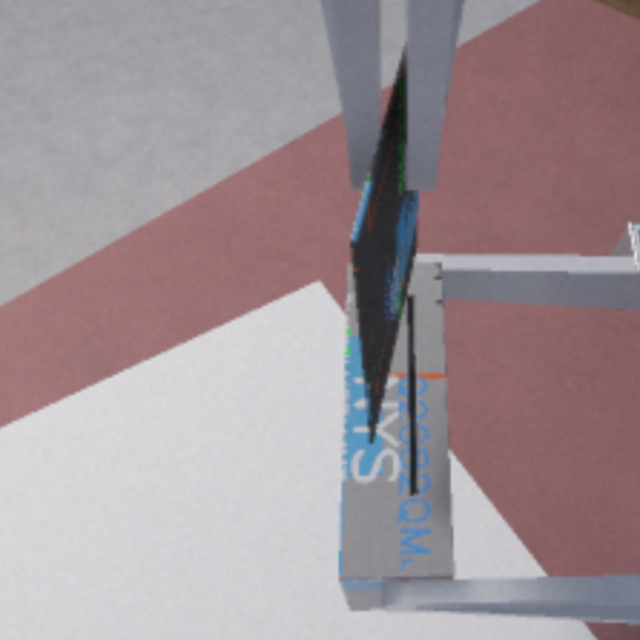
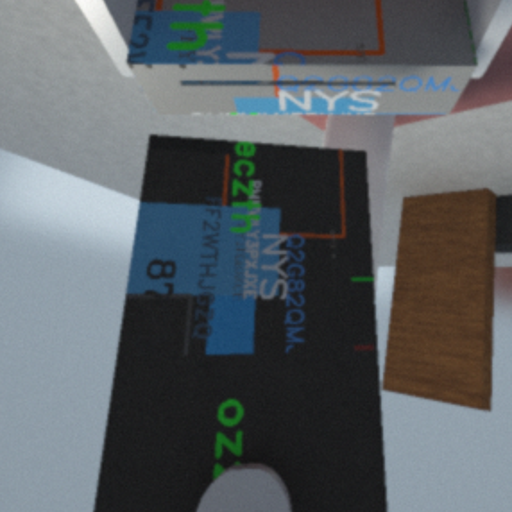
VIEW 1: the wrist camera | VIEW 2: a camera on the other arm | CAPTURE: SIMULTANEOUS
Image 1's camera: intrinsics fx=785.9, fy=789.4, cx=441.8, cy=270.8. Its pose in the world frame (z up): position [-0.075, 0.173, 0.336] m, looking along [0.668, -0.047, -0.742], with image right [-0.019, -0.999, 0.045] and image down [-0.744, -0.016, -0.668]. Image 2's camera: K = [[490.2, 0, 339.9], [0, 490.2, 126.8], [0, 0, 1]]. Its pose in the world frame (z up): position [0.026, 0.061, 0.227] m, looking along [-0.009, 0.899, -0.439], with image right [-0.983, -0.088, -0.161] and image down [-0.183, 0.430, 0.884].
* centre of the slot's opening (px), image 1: [412, 388]
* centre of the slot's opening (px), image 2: [290, 83]
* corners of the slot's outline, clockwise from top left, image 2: [183, 81], [394, 82], [393, 85], [184, 84]

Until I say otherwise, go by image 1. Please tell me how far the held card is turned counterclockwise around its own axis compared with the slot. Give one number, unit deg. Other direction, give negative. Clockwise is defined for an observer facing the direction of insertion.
-12

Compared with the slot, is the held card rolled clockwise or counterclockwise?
clockwise
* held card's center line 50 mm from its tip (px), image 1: [393, 227]
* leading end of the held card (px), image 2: [263, 143]

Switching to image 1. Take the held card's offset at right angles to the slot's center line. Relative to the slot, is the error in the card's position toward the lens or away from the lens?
Away from the lens

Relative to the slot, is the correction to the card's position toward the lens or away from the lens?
Toward the lens
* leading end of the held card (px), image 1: [394, 340]
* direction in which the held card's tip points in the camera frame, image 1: [-0.05, 0.51, 0.86]
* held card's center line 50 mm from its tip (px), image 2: [255, 364]
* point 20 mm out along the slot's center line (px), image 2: [289, 155]
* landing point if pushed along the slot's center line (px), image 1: [395, 365]

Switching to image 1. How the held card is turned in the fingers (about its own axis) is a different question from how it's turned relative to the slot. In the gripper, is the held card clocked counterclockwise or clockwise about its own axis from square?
clockwise
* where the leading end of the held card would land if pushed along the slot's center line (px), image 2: [265, 92]
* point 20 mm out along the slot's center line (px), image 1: [414, 356]

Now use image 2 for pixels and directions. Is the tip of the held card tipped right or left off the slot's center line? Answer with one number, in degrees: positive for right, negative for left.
0

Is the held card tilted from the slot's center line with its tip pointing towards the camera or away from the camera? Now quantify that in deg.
0°
